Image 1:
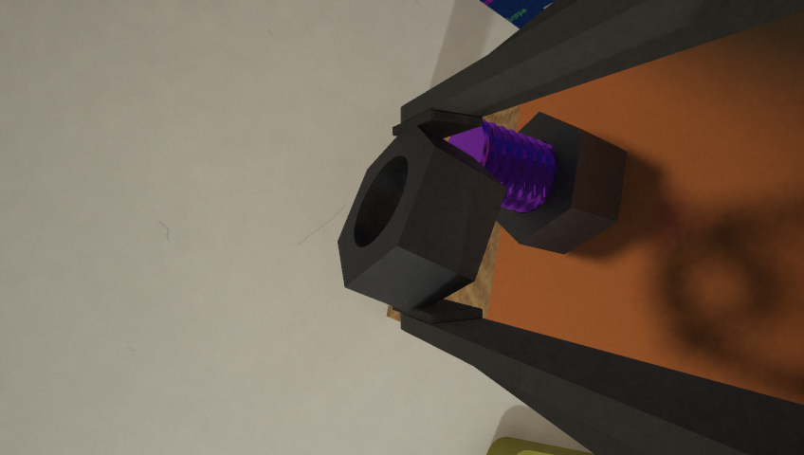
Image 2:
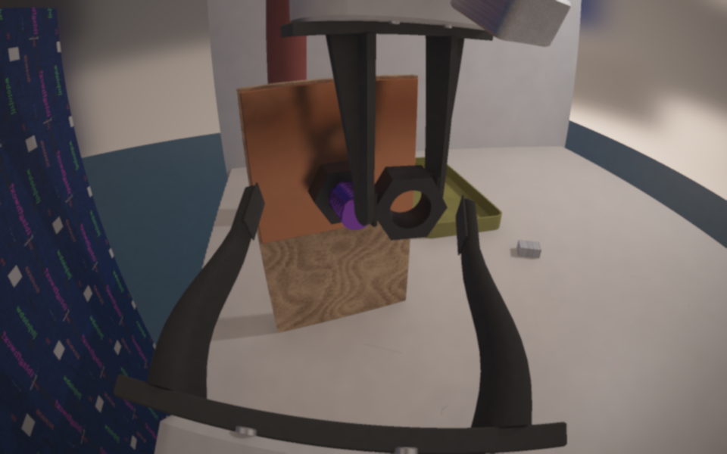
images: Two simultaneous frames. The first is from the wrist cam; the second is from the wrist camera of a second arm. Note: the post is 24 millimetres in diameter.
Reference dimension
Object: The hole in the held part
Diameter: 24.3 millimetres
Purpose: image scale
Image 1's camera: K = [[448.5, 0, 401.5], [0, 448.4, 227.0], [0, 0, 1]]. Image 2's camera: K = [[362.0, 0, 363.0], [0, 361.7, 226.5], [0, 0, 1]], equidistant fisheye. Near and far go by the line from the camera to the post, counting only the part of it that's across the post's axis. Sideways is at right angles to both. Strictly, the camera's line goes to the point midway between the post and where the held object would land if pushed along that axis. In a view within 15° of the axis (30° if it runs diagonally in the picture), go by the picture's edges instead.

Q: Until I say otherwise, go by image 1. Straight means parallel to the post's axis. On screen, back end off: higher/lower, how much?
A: Higher, 11.7°

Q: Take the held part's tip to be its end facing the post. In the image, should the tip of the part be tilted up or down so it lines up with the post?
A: up

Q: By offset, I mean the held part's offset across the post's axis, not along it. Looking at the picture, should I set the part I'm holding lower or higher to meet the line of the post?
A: higher

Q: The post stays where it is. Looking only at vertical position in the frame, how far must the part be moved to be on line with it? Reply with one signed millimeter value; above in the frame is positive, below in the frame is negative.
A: +22.1 mm

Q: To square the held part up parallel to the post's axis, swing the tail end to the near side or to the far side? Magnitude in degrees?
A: 3.5° to the near side

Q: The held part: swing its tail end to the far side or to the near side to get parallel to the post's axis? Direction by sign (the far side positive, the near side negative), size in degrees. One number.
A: -3.5

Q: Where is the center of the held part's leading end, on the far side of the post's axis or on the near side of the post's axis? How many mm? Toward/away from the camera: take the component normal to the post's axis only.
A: 18.2 mm to the near side

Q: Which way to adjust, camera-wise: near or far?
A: Far.
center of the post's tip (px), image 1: (461, 154)
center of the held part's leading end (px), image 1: (446, 233)
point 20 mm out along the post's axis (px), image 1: (402, 135)
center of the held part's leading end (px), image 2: (402, 194)
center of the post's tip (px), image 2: (358, 214)
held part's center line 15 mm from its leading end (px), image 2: (408, 205)
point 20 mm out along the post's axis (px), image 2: (370, 229)
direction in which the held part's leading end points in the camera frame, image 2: [-0.15, -0.50, 0.85]
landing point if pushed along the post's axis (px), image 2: (396, 189)
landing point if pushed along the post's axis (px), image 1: (473, 239)
